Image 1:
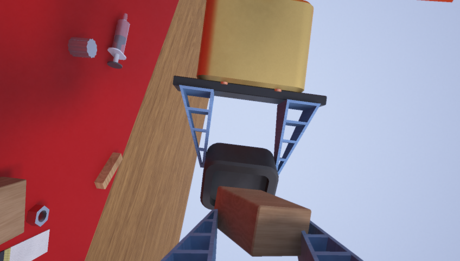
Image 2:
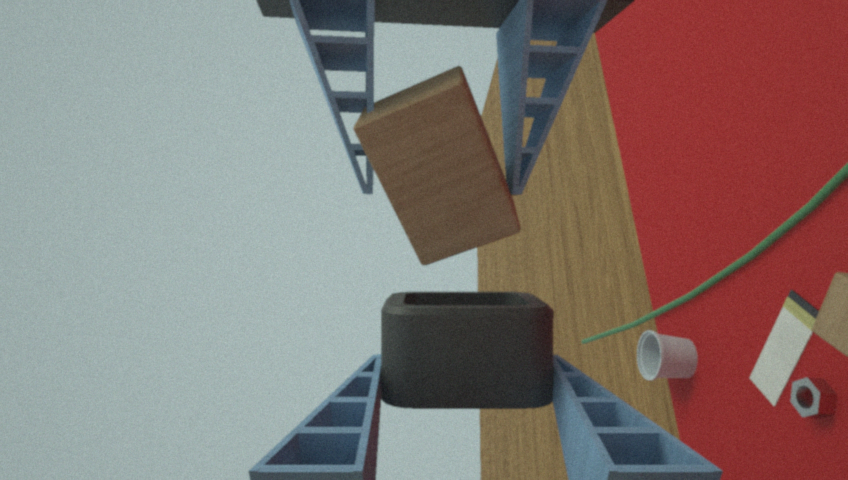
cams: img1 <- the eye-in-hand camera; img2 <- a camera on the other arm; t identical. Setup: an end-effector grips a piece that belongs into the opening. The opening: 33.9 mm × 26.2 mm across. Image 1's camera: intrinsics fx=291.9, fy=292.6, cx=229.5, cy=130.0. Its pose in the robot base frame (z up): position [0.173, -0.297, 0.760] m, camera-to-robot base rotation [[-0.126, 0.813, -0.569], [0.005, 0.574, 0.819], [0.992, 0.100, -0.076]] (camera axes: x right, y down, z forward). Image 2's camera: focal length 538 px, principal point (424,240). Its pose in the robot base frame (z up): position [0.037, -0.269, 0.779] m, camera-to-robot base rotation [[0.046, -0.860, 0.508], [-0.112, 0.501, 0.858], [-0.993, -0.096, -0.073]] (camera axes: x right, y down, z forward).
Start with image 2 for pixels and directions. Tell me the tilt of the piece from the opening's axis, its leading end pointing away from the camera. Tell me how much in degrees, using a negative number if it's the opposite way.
27

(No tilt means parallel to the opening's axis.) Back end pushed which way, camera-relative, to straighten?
Away from the camera.

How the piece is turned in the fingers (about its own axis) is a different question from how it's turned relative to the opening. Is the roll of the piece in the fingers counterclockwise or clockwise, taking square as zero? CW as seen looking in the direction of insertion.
Clockwise

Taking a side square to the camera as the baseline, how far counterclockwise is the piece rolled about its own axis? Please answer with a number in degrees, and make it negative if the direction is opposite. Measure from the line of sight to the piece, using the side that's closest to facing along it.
-9

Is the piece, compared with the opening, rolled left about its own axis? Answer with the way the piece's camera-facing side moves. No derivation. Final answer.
Yes

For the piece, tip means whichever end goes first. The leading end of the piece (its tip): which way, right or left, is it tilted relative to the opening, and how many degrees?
Right, 22°

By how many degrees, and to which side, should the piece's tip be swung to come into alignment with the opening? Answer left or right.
22 degrees, left

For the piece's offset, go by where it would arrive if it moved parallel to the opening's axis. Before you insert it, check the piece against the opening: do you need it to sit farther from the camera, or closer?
Farther

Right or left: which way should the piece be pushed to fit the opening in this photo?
It should be pushed to the left.

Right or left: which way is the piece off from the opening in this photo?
It's off to the right.
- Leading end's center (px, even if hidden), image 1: (237,206)
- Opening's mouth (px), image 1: (238,191)
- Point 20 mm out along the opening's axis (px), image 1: (239,213)
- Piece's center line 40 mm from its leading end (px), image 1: (281,231)
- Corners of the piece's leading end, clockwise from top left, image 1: (218,186), (261,191), (255,225), (212,223)
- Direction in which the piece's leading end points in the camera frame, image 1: [-0.44, -0.02, 0.90]
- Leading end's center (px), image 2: (469,233)
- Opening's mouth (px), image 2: (463,298)
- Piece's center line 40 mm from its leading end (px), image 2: (410,99)
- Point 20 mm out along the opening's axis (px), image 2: (463,228)
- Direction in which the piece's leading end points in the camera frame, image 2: [0.40, 0.82, 0.41]
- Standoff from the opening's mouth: 18.7 mm
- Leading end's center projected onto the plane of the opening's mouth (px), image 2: (469,299)
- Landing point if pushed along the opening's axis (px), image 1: (237,186)

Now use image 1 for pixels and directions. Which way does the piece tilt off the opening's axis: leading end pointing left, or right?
Left
